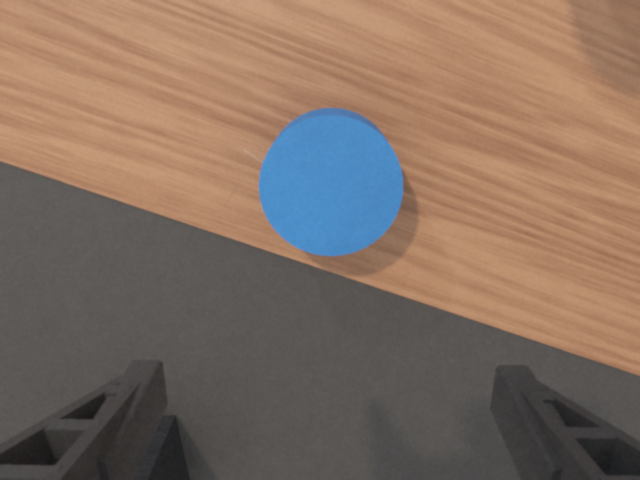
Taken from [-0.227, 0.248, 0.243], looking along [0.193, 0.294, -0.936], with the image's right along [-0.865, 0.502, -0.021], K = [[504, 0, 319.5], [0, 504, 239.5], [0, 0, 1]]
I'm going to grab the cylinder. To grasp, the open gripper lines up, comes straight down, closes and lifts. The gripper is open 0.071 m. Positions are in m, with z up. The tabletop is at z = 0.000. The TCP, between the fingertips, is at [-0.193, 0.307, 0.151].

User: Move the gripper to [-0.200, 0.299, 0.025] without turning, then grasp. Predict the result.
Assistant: It's held firmly, and lifts cleanly.

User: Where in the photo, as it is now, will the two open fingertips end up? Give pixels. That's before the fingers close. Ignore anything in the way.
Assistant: [255, 187] and [414, 188]
